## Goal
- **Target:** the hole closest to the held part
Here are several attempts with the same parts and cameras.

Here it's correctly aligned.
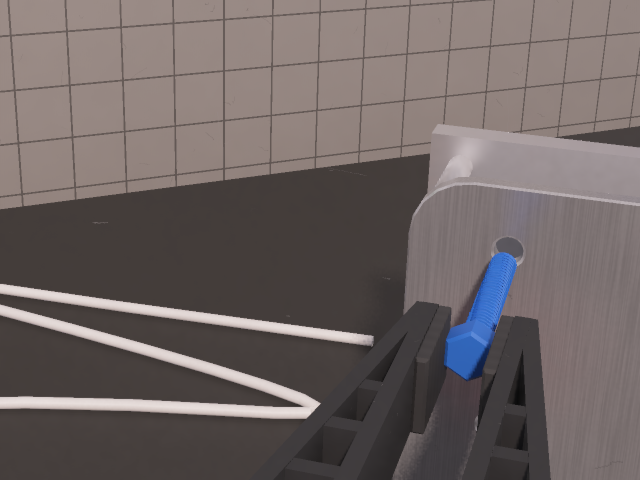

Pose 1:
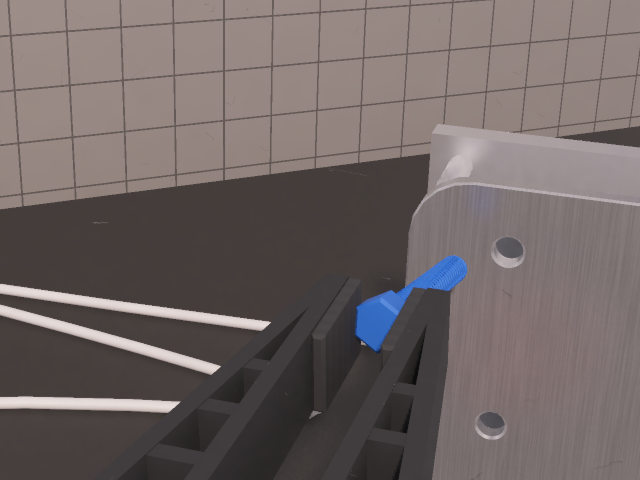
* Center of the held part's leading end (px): [454, 268]
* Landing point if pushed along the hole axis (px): [469, 236]

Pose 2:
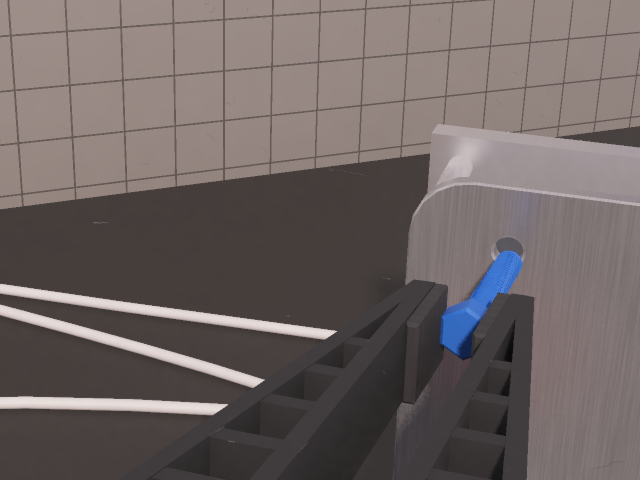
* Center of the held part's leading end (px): [509, 262]
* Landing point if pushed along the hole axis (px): [514, 250]

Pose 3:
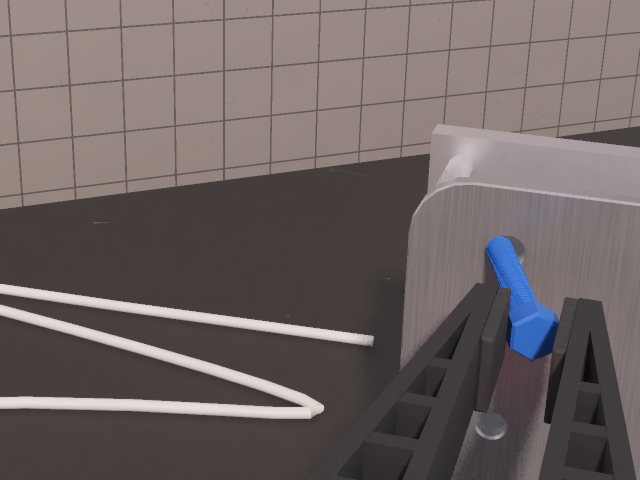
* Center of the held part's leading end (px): [499, 248]
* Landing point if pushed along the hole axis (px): [499, 246]
